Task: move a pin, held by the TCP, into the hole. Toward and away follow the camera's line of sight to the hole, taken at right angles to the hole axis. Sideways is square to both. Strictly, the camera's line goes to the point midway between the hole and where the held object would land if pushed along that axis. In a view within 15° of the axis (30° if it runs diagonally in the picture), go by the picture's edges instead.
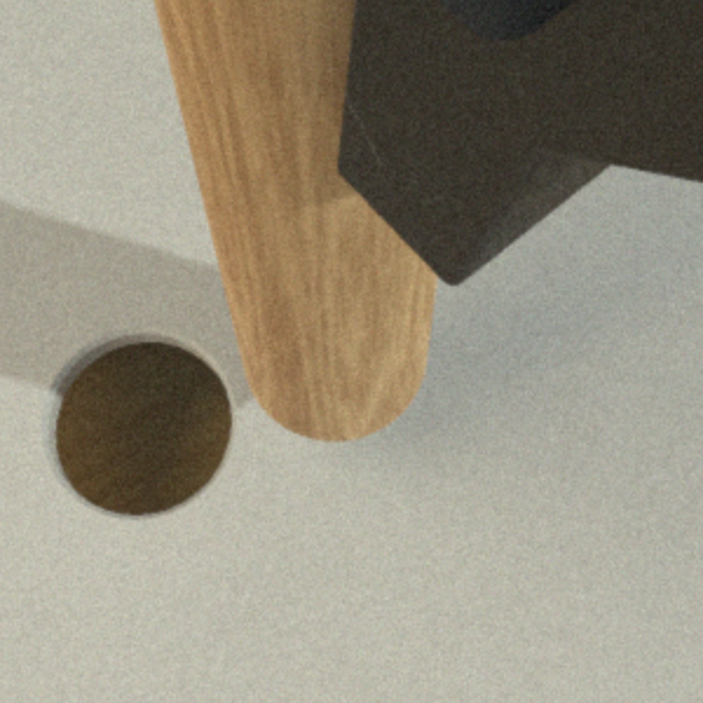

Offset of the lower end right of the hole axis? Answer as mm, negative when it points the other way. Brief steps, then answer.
Lower end at (334, 355), hole at (138, 422)
Gap along the axis ≈ 9.3 mm
Pushed straight in, it lands at (344, 388)
Its miss has a component of 197.0 px right
Scale that way ≈ 12.22 px/mm
Offset = 197.0 / 12.22 = 16.1 mm
=> +16.1
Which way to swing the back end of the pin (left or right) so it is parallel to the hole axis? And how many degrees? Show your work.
Lower end at (334, 355)
30 mm back along its center line: (326, 198)
If it were straight, that would be at (290, 206)
The difference has a component of 35.2 px right
At about 17.4 px/mm, that's 35.2 / 17.4 = 2.0 mm
Its back end leans asin(2.0 / 30) = 4° that way, so its lower end points left
=> left, 4°
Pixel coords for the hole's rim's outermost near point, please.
(181, 502)
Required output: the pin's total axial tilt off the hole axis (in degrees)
4°
